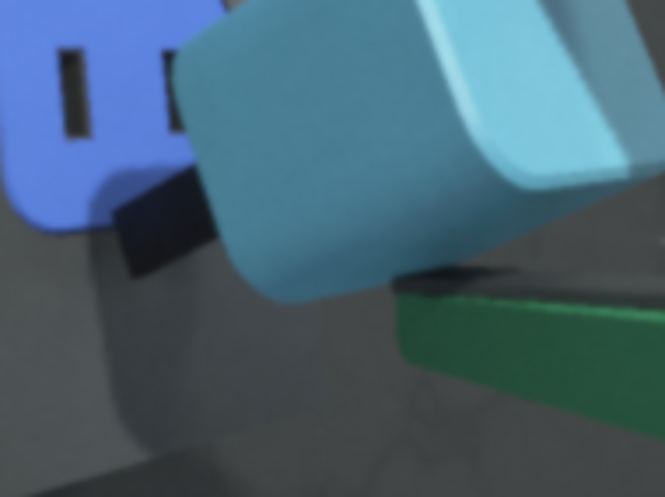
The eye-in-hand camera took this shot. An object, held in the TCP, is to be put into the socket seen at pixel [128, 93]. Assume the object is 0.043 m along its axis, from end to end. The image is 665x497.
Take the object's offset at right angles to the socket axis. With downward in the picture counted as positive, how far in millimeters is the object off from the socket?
+13.6 mm
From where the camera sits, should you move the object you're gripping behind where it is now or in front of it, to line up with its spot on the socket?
In front
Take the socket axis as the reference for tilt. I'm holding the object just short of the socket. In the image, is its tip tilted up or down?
Down
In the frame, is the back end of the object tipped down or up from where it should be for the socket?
up
